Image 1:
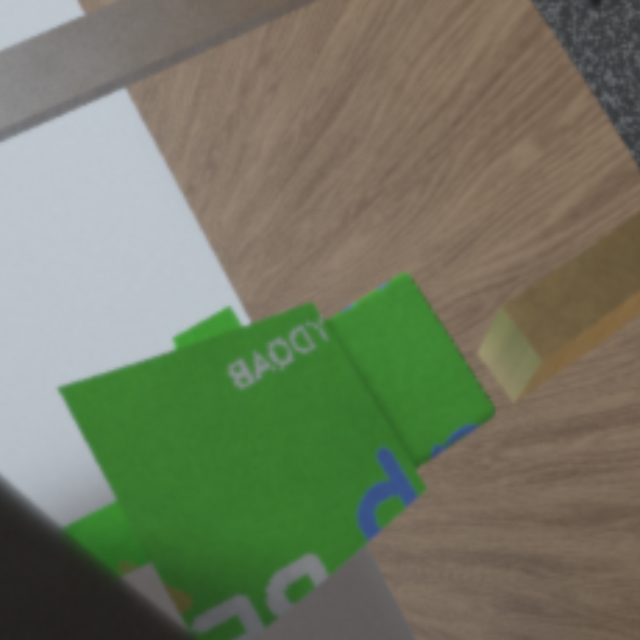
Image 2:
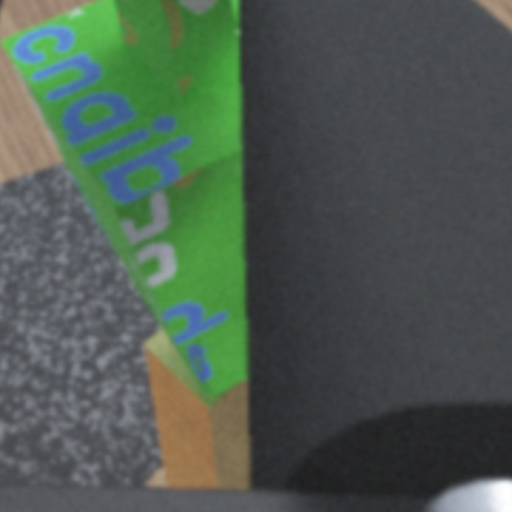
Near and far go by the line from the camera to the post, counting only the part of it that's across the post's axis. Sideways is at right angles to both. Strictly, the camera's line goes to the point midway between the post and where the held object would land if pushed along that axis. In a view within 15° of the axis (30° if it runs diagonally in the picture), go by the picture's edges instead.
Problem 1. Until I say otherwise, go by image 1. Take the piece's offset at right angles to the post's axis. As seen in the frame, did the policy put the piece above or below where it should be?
Above
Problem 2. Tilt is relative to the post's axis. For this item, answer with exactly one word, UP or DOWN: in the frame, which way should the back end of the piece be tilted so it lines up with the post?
UP
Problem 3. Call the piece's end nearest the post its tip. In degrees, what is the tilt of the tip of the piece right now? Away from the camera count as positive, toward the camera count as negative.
-6°
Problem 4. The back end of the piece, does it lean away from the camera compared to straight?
Yes
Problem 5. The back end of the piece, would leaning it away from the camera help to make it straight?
No
